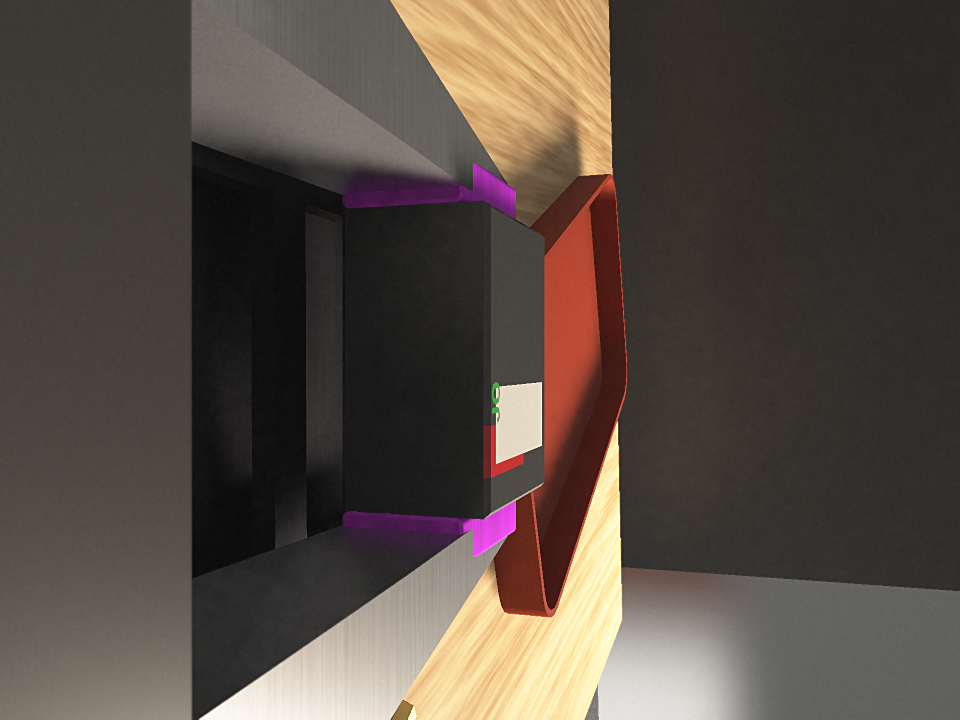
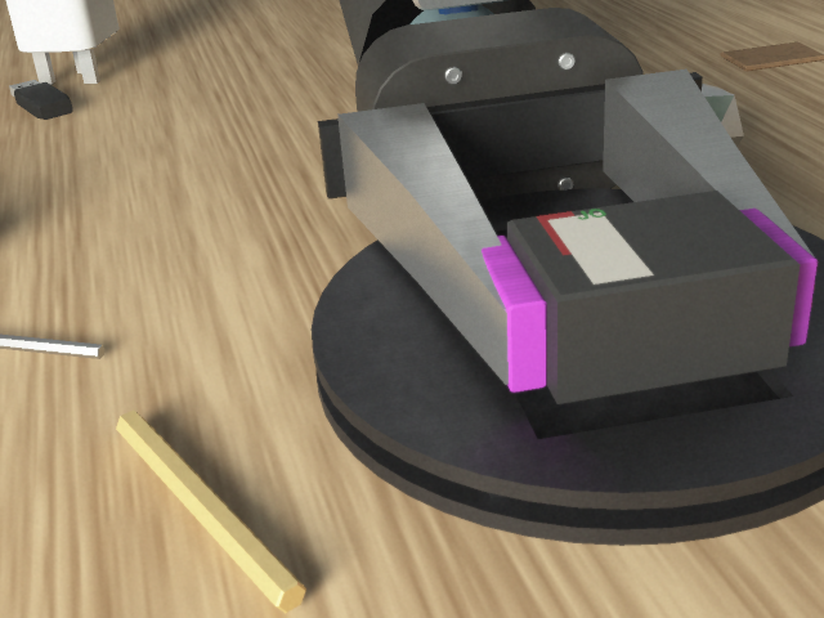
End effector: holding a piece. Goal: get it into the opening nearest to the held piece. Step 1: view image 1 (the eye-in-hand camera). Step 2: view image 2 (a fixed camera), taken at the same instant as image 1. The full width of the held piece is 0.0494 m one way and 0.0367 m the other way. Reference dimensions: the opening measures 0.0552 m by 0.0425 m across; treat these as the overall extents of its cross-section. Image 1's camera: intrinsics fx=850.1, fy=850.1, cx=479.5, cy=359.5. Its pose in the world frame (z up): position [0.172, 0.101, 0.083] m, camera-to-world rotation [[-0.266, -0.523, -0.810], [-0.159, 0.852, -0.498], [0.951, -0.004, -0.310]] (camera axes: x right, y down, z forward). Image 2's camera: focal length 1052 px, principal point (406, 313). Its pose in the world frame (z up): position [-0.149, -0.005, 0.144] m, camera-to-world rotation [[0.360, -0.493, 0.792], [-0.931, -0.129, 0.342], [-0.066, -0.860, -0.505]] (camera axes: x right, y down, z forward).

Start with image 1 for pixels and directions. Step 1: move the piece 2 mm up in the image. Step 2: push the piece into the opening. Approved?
No. That move goes the wrong way. Move the piece 2 mm down in the image. Then slide it straight in.

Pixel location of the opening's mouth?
(363, 371)

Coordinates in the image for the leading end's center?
(386, 360)

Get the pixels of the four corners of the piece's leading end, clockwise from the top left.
(342, 215), (421, 243), (421, 476), (342, 504)

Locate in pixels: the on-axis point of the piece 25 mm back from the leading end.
(517, 360)

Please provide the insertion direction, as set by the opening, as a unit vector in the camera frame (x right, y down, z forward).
[-0.95, 0.00, 0.31]

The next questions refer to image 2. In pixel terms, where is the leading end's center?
(640, 342)

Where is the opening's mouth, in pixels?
(630, 362)

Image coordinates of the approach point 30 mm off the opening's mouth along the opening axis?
(636, 241)

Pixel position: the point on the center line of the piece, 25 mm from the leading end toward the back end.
(645, 241)

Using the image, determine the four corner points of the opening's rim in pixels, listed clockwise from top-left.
(485, 333), (707, 299), (794, 396), (537, 439)

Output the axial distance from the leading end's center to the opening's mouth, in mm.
5 mm

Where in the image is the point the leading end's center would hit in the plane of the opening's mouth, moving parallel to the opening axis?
(639, 360)

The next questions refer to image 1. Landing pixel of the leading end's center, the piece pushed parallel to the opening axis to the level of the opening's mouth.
(363, 360)
